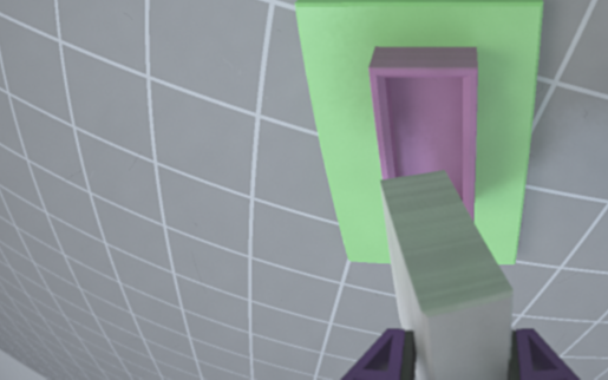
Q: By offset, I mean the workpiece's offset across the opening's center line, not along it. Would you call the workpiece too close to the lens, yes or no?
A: No
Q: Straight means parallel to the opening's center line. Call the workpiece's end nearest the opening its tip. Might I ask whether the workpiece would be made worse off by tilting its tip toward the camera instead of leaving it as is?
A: No
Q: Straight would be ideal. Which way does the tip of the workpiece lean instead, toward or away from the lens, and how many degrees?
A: Away from the lens, 15°
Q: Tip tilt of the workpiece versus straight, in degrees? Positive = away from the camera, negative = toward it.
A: +15°
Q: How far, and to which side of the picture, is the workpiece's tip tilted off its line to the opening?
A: 15° to the left
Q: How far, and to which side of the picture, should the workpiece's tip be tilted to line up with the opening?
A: 15° to the right
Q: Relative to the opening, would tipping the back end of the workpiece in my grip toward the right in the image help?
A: No
